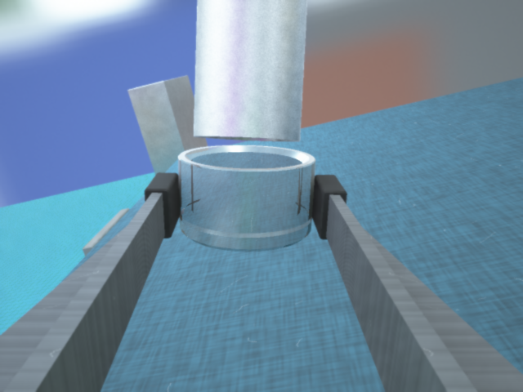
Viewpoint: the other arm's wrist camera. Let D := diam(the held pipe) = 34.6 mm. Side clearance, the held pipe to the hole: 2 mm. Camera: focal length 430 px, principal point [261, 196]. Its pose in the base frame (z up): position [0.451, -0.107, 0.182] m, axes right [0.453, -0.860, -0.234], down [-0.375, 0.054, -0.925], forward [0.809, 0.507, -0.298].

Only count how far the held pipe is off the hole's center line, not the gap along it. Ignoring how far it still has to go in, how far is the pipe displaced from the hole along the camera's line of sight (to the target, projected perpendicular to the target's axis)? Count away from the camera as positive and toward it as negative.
-6.7 mm
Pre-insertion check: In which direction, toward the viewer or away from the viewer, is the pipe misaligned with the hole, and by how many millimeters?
Toward the viewer, 6.7 mm
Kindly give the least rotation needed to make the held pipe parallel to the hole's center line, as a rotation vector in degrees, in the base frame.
[4, -9, -3]
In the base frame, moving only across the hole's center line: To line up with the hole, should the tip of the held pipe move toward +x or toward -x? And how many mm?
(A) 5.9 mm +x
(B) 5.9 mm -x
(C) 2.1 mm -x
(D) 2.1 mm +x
A
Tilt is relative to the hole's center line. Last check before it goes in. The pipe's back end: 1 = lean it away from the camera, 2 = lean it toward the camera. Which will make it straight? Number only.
2
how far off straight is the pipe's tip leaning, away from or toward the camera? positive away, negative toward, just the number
-10°
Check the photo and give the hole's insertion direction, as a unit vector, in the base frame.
[-0.16, 0.21, -0.96]
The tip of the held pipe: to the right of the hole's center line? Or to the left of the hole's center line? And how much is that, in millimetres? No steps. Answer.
left, 0.2 mm
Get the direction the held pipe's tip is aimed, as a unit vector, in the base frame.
[-0.31, 0.14, -0.94]
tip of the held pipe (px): [246, 139]
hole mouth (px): [247, 155]
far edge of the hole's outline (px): [247, 146]
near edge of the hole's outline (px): [247, 167]
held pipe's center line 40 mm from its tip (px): [252, 12]
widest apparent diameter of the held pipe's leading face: 106 px
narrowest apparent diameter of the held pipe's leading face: 3 px
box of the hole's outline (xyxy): [191, 146, 302, 167]
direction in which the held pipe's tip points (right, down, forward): [-0.04, 0.99, 0.10]
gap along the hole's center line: 6.7 mm
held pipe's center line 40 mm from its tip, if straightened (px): [249, 6]
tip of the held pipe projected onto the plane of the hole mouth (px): [246, 159]
